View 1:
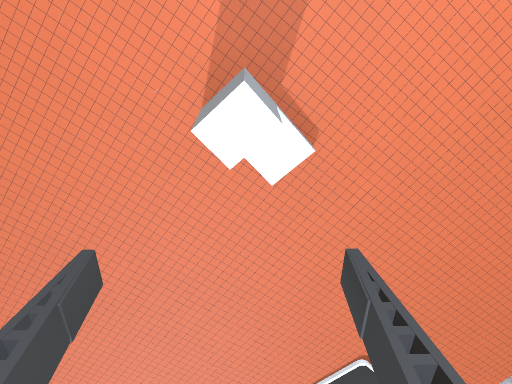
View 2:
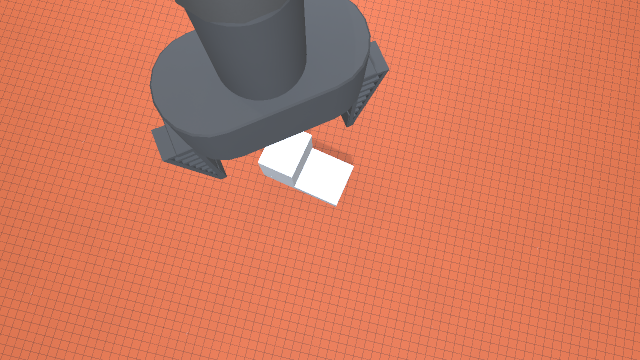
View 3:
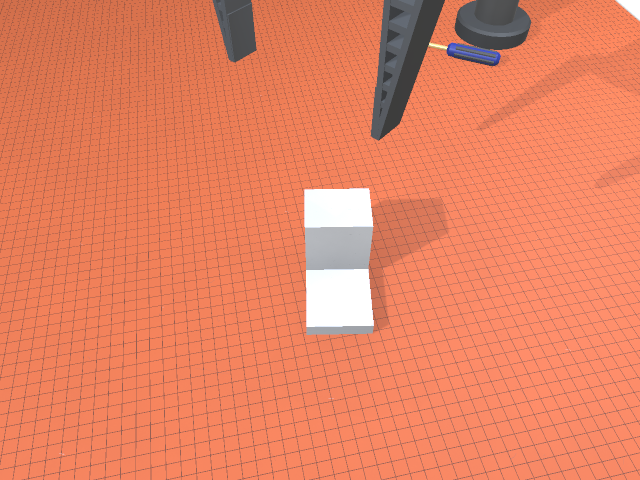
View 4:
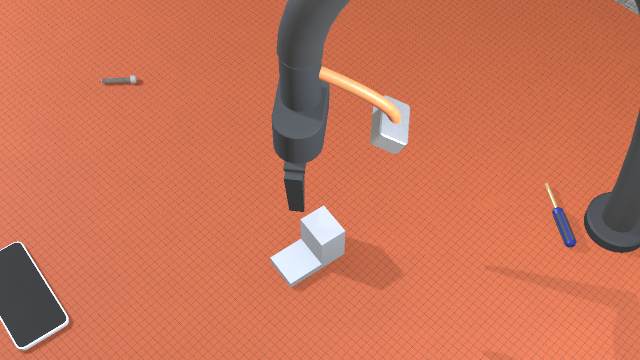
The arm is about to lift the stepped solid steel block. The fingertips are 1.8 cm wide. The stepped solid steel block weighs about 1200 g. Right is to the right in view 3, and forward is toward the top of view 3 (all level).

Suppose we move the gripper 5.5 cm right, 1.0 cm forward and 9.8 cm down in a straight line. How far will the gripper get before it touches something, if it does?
All the way
